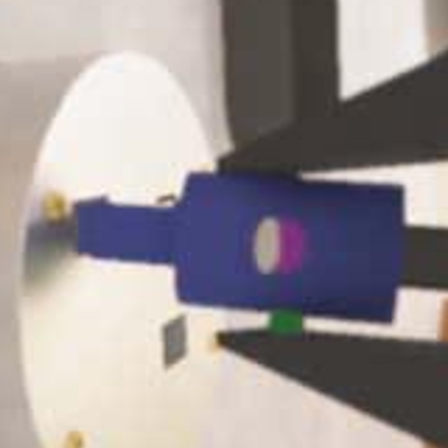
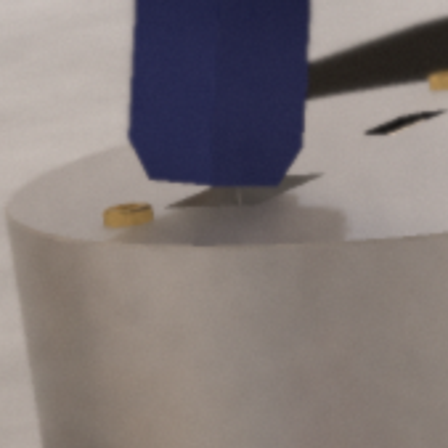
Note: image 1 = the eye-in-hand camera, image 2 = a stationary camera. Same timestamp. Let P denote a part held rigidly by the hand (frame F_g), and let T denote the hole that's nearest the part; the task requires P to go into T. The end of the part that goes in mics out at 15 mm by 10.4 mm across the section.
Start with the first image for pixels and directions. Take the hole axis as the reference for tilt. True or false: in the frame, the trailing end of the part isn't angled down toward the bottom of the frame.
False

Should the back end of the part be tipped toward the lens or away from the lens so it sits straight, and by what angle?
Toward the lens, 12°

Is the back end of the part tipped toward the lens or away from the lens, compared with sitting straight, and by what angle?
Away from the lens, 12°

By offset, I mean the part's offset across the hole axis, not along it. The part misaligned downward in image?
Yes

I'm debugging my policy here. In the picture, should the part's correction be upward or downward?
Upward

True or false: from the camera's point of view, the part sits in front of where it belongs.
True
